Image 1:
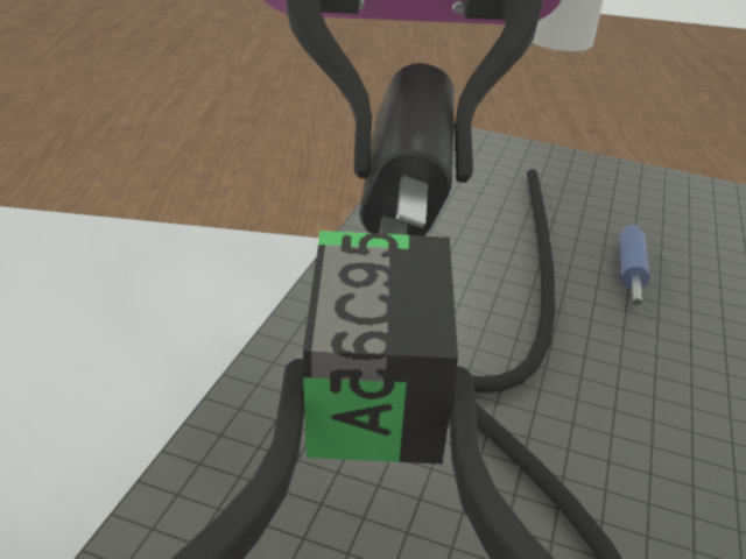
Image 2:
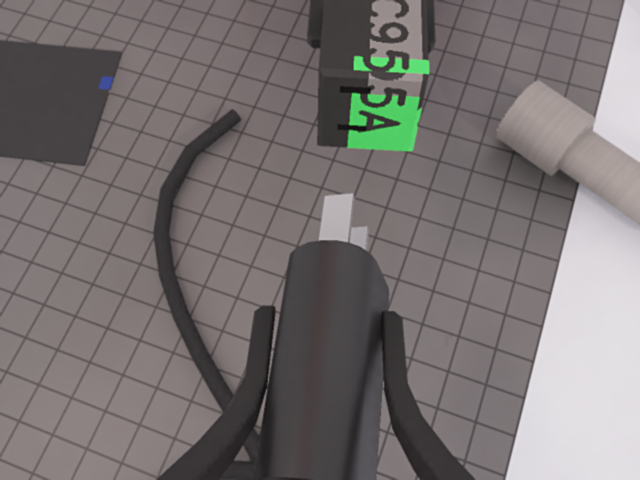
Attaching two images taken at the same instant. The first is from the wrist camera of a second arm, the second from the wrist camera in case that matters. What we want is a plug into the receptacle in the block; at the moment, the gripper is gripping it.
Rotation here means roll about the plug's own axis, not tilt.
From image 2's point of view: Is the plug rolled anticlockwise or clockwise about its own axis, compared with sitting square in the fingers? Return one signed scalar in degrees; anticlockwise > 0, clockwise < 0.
18

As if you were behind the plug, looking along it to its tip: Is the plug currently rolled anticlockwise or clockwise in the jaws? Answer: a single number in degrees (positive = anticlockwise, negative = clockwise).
18

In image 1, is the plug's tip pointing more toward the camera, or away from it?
Toward

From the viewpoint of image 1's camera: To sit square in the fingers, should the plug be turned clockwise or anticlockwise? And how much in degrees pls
18° anticlockwise

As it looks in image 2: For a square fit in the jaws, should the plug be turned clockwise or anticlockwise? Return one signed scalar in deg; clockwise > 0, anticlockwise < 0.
18
